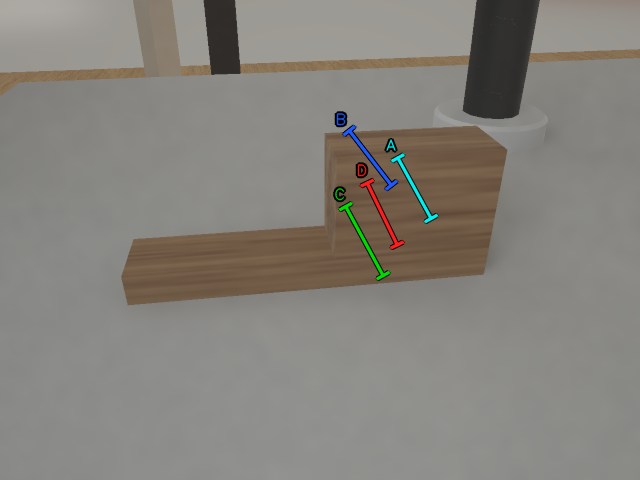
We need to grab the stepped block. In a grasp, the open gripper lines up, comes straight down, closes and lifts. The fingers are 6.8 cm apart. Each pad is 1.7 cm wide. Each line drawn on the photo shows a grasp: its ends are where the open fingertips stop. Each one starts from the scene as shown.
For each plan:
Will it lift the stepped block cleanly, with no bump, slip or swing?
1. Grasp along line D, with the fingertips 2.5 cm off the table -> Yes
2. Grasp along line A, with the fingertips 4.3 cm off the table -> Yes
